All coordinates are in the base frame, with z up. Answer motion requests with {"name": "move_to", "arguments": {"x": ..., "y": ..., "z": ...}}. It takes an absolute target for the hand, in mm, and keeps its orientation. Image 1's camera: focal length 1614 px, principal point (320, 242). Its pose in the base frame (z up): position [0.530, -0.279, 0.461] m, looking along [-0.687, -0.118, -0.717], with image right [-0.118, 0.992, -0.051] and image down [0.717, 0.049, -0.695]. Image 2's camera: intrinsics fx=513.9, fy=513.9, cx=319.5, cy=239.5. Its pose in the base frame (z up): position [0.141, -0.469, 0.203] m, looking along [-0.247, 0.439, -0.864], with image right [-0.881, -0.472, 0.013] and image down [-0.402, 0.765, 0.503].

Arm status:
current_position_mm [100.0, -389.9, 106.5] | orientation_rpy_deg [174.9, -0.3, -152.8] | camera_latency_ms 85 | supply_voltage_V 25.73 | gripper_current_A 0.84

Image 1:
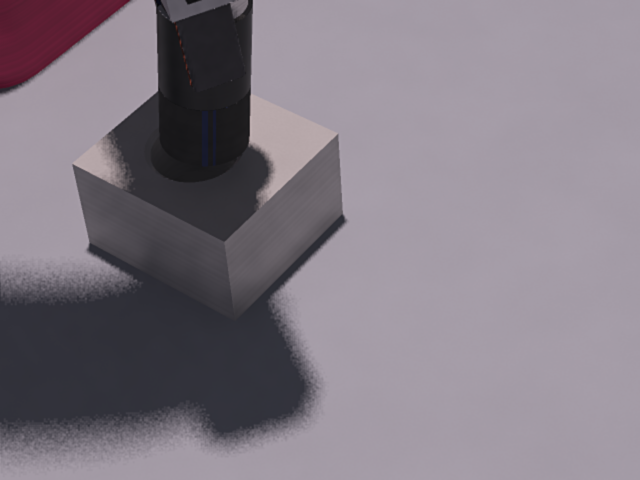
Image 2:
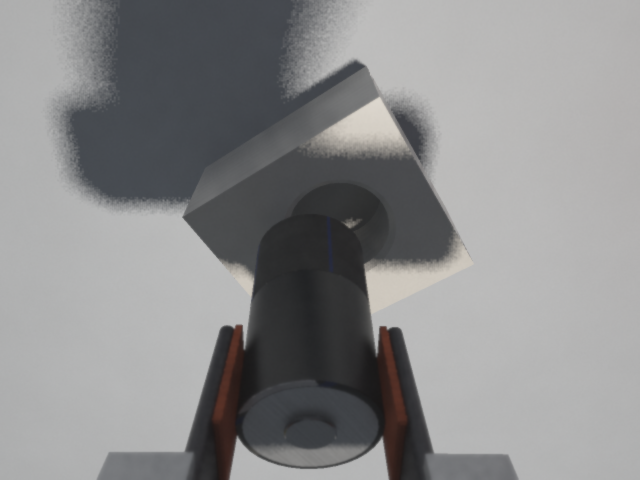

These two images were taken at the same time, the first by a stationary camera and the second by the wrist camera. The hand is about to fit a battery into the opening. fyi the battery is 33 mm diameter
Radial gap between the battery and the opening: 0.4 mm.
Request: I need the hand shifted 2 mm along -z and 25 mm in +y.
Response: {"name": "move_to", "arguments": {"x": 100.0, "y": -364.9, "z": 104.5}}
